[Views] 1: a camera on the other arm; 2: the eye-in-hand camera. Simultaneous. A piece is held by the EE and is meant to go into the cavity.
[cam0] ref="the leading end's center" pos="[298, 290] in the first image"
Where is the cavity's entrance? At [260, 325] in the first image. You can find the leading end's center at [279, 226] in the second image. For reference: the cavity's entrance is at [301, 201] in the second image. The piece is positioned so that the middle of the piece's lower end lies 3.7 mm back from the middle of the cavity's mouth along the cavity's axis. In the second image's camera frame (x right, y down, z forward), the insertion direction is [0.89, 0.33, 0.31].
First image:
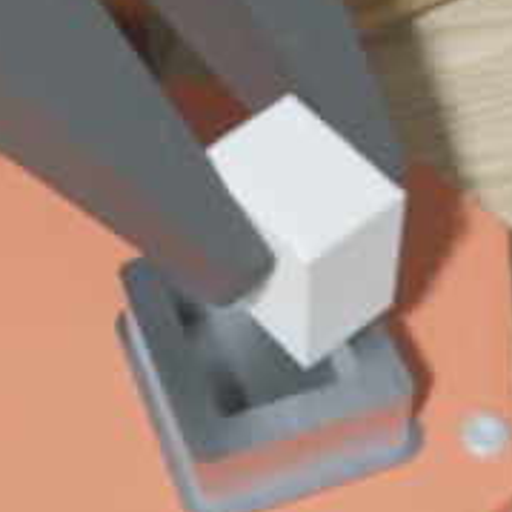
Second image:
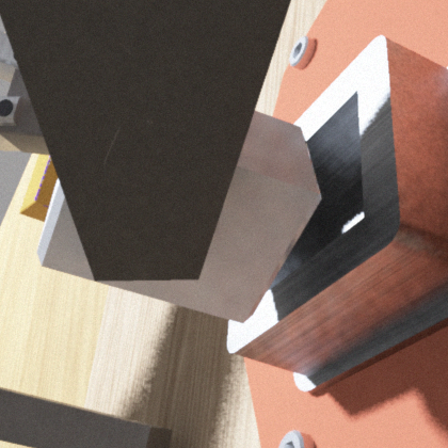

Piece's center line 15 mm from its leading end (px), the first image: [298, 226]
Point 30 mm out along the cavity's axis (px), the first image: [249, 171]
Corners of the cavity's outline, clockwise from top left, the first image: [163, 281], [295, 240], [362, 373], [221, 419]
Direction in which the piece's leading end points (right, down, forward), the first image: [0.00, 0.36, 0.93]
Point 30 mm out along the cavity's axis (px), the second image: [81, 114]
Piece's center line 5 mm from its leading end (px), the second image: [241, 214]
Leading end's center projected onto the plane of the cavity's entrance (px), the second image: [305, 236]
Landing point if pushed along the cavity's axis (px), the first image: [299, 307]

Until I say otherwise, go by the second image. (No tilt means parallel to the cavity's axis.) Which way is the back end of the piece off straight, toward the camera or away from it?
Away from the camera, by 5.9°.

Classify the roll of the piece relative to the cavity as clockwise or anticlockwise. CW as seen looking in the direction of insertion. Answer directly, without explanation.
Anticlockwise

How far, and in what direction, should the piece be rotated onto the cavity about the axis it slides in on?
20.3 degrees clockwise

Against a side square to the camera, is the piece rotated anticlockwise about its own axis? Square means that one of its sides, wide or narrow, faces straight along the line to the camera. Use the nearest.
No

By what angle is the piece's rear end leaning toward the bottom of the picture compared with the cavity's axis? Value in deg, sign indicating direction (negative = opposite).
+3.2

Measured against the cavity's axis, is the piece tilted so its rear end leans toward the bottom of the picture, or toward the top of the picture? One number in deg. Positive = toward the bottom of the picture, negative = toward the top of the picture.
+3.2

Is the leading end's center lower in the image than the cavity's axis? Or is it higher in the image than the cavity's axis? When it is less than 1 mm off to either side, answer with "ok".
Lower

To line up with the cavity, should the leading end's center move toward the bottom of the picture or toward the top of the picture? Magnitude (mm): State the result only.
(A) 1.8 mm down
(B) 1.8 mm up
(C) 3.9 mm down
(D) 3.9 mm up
D

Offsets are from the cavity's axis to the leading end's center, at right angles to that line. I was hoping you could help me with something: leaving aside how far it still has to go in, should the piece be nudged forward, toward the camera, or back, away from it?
back

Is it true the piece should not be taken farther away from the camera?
No
